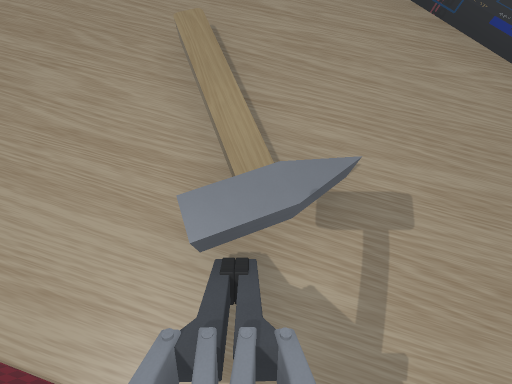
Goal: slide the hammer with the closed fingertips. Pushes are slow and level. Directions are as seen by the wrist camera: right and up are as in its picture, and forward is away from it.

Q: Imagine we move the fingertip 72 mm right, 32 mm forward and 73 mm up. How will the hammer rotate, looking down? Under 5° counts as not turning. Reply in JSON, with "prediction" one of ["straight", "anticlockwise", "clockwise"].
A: {"prediction": "anticlockwise"}

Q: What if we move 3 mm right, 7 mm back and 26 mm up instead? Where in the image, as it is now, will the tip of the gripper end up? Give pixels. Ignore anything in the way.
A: (241, 230)

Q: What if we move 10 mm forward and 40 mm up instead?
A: (237, 205)
